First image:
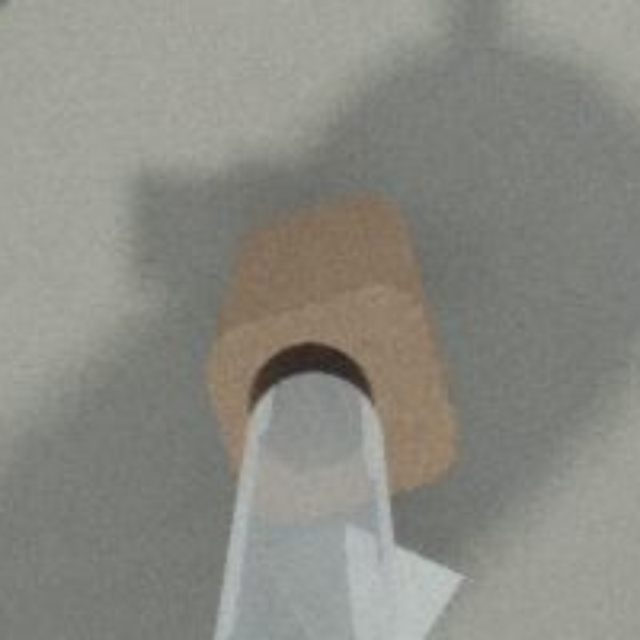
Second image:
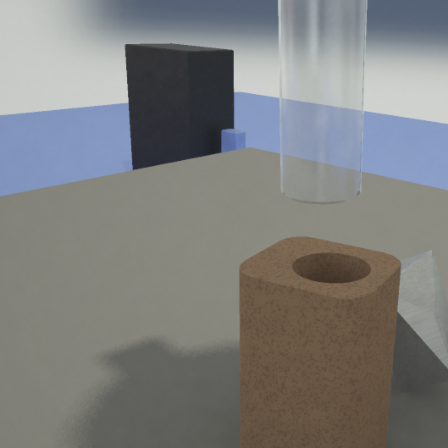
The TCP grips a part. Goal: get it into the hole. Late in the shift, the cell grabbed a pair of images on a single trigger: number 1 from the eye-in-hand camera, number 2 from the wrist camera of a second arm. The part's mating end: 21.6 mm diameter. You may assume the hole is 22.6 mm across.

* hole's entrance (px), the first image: (310, 406)
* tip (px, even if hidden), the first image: (314, 439)
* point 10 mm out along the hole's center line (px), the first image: (310, 431)
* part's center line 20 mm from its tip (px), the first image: (313, 498)
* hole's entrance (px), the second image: (331, 267)
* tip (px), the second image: (321, 193)
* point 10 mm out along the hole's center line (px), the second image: (333, 234)
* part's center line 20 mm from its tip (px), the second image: (321, 119)
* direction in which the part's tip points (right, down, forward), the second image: [-0.02, 0.94, 0.35]
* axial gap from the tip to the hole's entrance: 22.6 mm
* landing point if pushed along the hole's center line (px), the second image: (318, 270)
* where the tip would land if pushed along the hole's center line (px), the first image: (316, 380)
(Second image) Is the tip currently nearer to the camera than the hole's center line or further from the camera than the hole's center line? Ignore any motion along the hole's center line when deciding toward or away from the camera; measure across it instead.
nearer
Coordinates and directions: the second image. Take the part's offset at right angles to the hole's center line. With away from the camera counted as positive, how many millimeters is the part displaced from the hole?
-2.7 mm
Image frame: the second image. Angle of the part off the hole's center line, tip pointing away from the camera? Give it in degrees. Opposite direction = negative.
1
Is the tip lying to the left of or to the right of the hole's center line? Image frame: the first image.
right
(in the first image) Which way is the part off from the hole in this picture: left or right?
right
